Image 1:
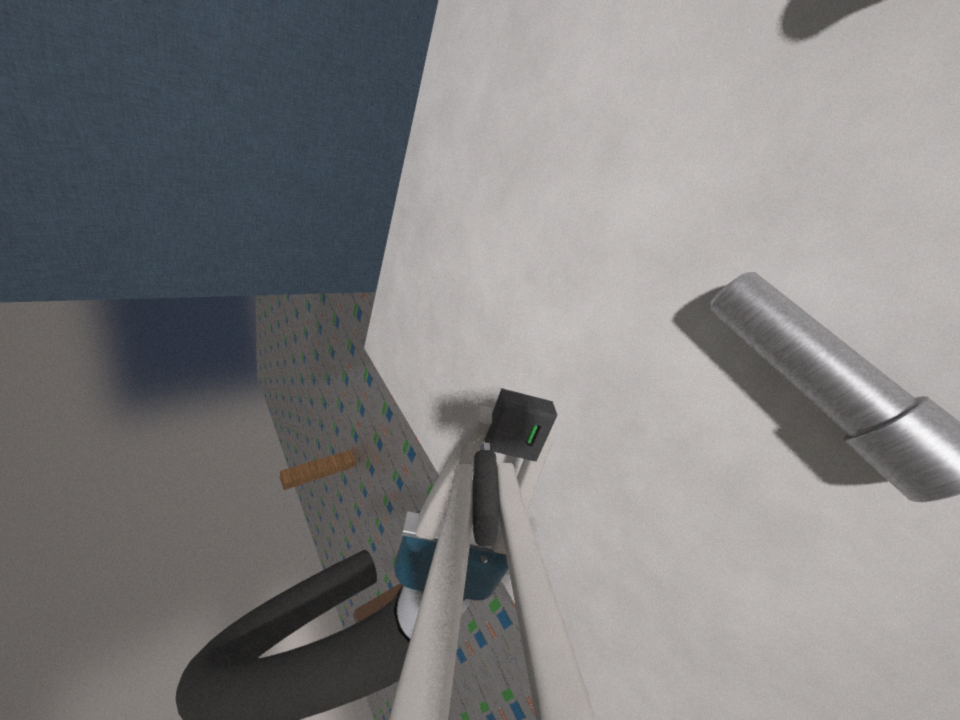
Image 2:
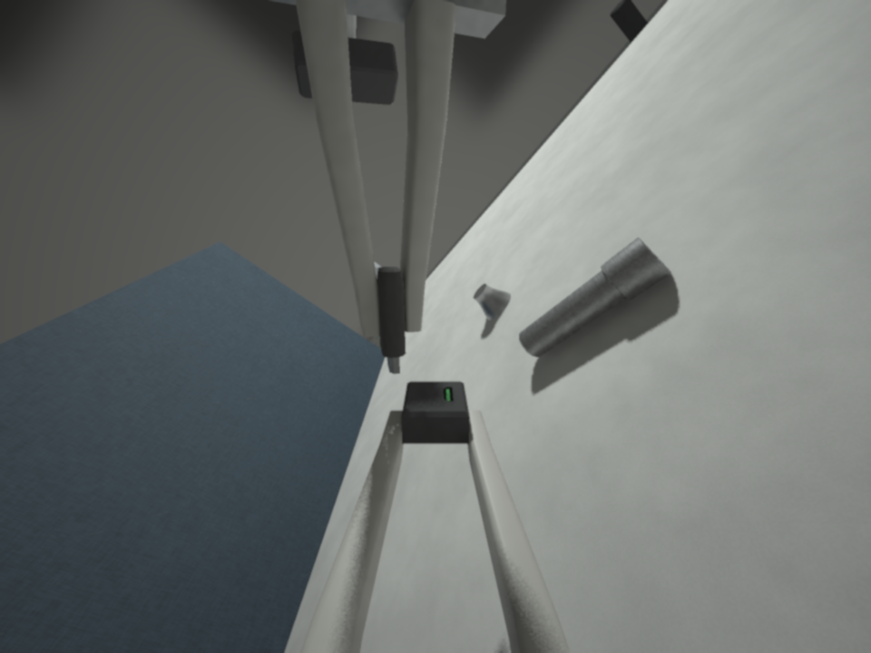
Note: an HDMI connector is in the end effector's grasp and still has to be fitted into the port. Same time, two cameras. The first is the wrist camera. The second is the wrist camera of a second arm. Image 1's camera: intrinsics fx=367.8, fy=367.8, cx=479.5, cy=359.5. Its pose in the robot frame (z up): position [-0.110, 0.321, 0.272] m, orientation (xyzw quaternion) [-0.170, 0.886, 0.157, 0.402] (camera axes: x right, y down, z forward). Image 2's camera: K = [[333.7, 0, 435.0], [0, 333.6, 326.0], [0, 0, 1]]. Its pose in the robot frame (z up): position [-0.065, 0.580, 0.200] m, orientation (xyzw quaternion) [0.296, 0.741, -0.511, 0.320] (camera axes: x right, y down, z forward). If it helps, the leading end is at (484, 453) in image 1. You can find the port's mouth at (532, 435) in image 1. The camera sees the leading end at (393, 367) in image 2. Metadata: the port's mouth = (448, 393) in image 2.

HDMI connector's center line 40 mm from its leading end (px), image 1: (486, 519)
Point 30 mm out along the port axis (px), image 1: (541, 474)
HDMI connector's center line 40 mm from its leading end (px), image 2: (389, 282)
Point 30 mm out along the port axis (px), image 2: (448, 336)
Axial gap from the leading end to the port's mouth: 16.8 mm
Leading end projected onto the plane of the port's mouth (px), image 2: (394, 399)
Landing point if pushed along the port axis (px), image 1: (483, 433)
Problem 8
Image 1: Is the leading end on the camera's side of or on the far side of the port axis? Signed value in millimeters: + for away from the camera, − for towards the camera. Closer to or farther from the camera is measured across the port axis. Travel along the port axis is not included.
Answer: -5.2
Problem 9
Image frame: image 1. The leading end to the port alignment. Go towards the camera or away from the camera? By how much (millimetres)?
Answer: Away, 5.2 mm
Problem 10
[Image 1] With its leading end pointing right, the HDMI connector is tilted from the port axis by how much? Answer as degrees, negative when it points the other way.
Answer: 0
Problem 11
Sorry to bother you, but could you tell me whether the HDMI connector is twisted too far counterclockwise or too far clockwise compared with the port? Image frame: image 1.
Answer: Counterclockwise
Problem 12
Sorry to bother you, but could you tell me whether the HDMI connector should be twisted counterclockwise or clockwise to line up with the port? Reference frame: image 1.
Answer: Clockwise
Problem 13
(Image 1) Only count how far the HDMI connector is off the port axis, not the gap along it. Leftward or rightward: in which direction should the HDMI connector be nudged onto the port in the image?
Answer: Rightward
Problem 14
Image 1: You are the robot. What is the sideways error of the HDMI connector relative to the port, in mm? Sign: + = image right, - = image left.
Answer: -26.0 mm
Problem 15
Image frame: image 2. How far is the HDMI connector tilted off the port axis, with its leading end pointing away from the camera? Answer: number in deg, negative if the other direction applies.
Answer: 0
